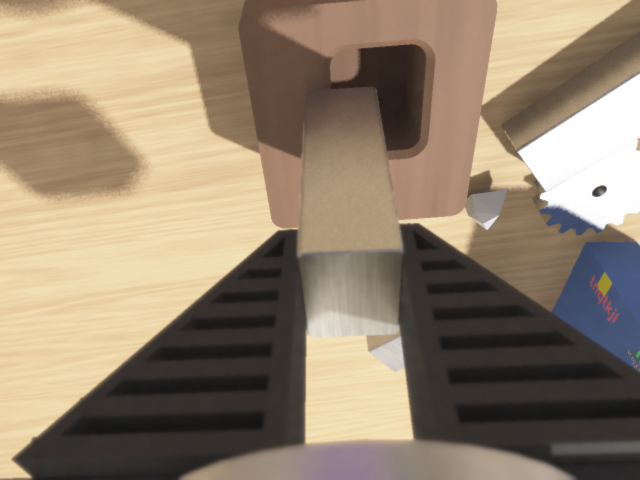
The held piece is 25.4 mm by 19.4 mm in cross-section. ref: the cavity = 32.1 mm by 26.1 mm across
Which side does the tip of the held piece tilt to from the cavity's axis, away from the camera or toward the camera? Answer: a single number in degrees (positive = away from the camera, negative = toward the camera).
-1
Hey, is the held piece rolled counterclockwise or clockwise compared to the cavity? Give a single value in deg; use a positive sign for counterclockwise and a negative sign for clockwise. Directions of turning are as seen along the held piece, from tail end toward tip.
0
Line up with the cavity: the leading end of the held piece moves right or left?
right
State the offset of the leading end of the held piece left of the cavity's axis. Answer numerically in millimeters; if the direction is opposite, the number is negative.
+11.4
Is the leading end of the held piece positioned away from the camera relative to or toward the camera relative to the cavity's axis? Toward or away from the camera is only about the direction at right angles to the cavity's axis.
away
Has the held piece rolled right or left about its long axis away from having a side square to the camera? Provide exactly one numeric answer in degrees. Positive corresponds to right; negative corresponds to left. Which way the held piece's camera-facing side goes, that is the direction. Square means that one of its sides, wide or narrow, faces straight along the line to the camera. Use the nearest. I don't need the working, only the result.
+1
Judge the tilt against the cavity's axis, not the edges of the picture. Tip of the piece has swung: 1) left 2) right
2
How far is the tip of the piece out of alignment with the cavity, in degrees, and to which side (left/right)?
2 degrees, right
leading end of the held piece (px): (341, 129)
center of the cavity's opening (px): (378, 106)
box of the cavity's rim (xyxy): [329, 45, 429, 158]
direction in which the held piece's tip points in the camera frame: [0.00, -0.69, 0.72]
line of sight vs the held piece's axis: 31°
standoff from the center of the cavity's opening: 2.6 mm
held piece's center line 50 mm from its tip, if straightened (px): (357, 246)
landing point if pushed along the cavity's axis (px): (341, 125)
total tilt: 3°
